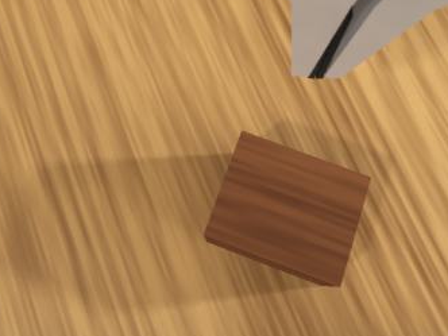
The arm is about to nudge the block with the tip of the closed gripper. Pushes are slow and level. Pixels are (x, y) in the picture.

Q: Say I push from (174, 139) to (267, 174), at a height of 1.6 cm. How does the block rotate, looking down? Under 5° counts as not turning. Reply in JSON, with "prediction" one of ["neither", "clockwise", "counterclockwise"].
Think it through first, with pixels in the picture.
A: In the picture, it goes mostly right.
The center of mass is at (283, 211).
The push's line passes above the center of mass.
Pushing right, above the center of mass, turns it clockwise.
Answer: {"prediction": "clockwise"}
